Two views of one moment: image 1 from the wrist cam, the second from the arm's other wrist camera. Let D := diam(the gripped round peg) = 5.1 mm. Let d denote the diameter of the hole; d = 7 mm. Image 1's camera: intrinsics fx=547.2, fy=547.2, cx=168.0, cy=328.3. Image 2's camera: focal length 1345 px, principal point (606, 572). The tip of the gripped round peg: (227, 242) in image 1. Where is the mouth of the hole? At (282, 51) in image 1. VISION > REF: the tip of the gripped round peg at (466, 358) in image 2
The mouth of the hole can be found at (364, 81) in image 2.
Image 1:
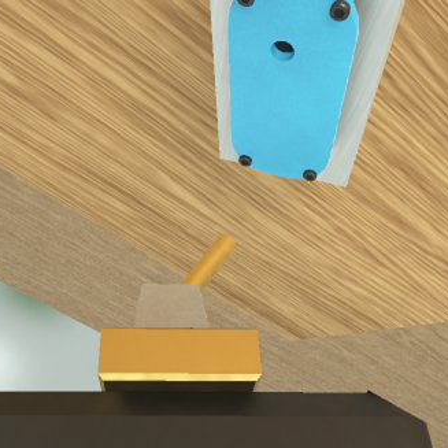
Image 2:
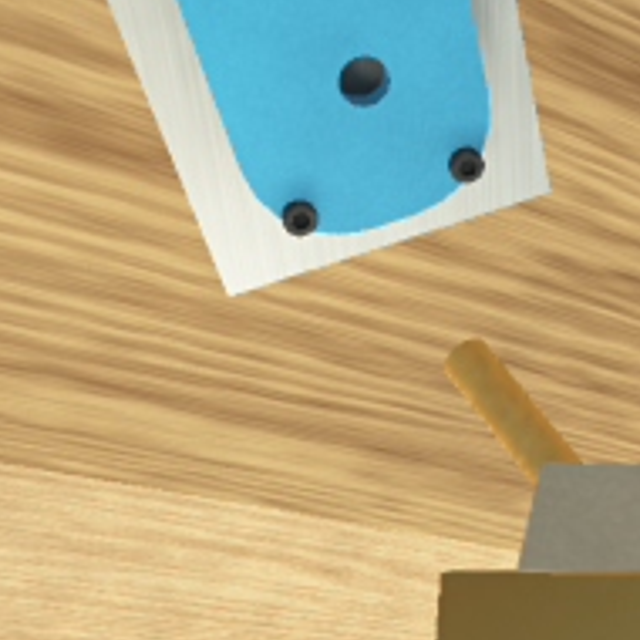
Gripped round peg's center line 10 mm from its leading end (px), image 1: (206, 268)
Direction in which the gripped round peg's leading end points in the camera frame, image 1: [0.56, -0.70, 0.44]
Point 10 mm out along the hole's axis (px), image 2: (382, 114)
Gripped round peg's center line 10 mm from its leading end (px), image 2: (518, 423)
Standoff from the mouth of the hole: 64 mm
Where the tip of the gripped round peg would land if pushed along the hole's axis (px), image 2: (329, 92)
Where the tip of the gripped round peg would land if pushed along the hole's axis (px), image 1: (299, 54)
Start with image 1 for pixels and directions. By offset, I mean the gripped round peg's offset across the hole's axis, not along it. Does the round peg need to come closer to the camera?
No.
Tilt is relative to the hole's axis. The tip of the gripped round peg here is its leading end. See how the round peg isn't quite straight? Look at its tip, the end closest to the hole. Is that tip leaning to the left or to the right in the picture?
Right
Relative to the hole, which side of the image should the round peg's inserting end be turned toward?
Left
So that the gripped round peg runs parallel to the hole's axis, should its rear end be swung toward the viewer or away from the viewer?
Away
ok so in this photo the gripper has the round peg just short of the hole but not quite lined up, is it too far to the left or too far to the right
too far to the right
